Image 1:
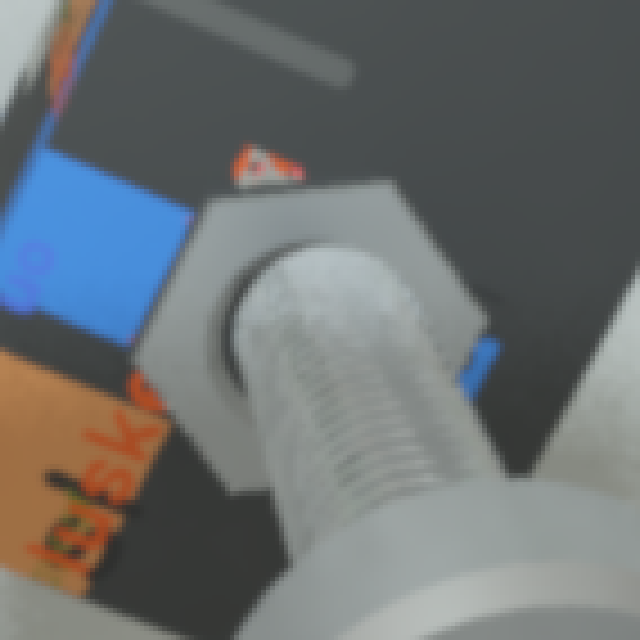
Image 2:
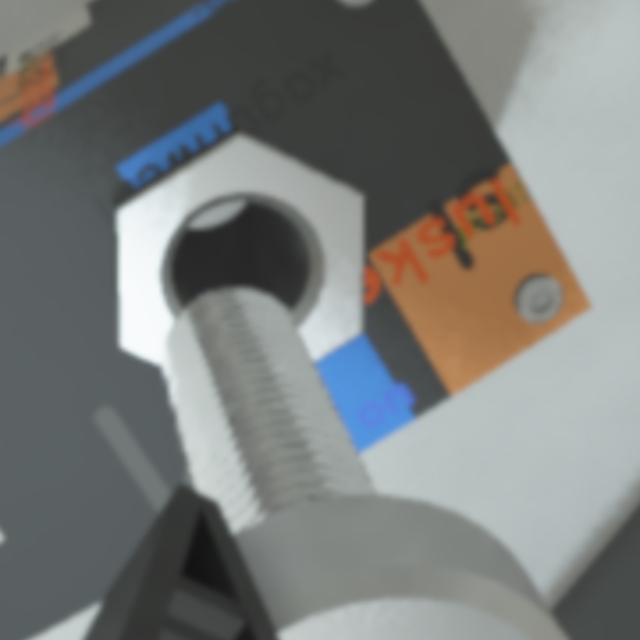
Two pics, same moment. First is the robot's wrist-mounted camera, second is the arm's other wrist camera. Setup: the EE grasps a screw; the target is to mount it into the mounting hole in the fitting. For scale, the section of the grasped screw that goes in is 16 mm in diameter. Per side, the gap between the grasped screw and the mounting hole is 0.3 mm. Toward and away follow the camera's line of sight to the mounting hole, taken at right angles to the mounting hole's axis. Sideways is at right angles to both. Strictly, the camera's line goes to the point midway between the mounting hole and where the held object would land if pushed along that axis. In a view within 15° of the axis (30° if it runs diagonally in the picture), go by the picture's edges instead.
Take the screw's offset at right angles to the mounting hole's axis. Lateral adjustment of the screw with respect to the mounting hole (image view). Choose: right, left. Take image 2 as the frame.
Right

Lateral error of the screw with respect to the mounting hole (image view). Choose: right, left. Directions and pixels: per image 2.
Left

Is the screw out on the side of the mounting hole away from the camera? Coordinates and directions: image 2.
Yes
